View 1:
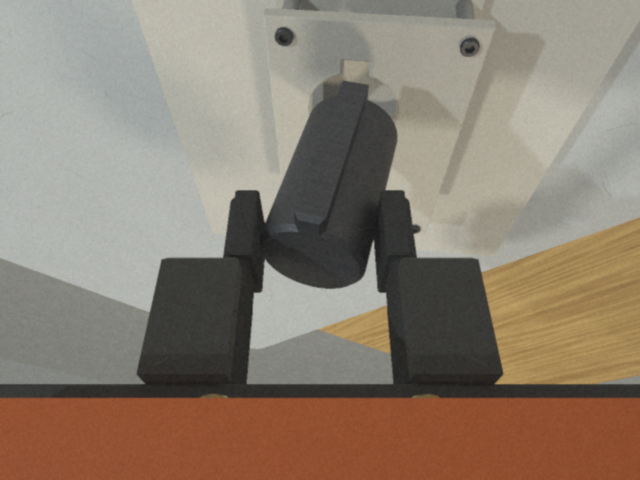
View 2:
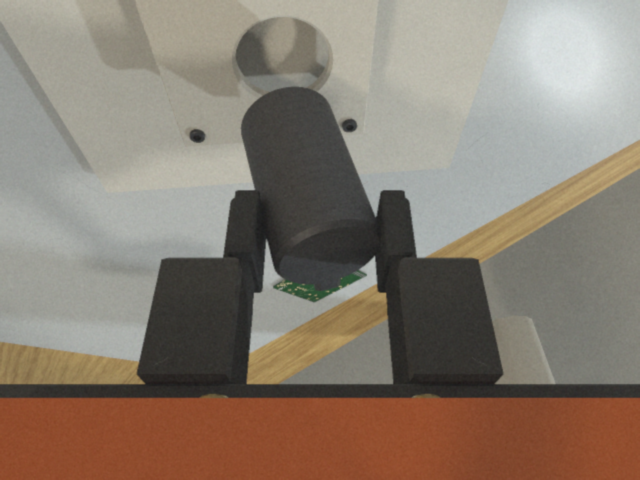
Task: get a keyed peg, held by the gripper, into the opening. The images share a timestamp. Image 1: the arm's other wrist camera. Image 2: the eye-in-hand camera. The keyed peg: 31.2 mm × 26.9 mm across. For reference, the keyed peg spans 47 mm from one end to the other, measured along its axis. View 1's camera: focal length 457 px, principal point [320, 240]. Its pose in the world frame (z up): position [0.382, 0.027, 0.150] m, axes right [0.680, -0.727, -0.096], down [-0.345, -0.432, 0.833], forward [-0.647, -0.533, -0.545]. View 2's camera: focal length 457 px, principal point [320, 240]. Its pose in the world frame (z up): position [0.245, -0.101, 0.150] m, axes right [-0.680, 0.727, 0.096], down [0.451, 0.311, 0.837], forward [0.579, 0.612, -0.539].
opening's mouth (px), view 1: [353, 111]
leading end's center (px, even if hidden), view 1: [352, 130]
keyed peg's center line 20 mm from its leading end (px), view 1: [336, 180]
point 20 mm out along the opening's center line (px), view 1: [349, 156]
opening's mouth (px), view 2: [283, 63]
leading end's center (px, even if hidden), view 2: [286, 122]
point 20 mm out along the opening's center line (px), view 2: [287, 110]
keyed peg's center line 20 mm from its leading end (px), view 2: [303, 174]
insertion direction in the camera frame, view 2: [-0.10, -0.84, 0.54]
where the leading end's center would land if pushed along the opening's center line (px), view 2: [283, 84]
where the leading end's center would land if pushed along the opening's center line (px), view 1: [355, 92]
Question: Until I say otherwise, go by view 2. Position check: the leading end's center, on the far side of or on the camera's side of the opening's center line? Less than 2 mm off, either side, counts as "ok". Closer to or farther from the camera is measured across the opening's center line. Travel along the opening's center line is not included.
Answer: far side
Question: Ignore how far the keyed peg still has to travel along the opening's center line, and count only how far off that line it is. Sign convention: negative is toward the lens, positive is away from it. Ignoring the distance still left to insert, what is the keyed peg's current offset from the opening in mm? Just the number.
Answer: 7.4
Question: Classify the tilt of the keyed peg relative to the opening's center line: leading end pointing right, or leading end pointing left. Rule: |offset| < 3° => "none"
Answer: left
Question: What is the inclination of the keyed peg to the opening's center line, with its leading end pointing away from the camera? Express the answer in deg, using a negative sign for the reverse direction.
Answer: -0.4
